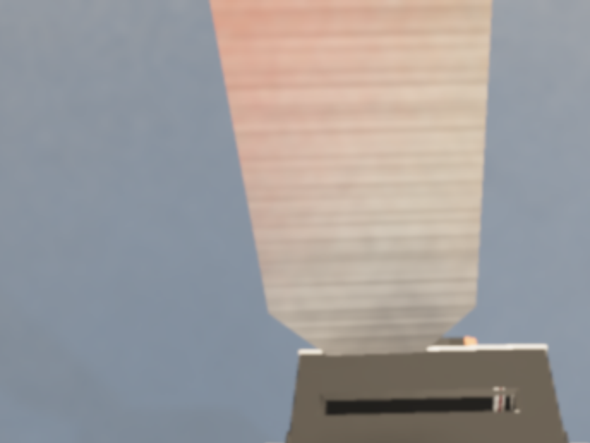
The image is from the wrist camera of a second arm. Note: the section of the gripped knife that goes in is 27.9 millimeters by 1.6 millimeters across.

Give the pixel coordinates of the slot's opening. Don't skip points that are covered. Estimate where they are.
(420, 401)
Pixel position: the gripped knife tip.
(375, 351)
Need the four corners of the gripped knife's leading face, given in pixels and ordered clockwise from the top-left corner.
(327, 351), (424, 348), (424, 351), (327, 355)
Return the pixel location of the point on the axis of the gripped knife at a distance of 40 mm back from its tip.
(356, 58)
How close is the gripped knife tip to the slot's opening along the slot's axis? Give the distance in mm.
11.2 mm
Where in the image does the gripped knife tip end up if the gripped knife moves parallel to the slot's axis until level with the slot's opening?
(379, 406)
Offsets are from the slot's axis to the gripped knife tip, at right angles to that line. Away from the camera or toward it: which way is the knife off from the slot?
toward
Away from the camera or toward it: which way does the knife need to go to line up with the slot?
away
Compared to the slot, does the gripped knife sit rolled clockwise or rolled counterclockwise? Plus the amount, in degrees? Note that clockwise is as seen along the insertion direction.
counterclockwise, 1.2°
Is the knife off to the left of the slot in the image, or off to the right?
It's off to the left.
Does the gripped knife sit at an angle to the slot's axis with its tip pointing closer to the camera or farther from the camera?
closer
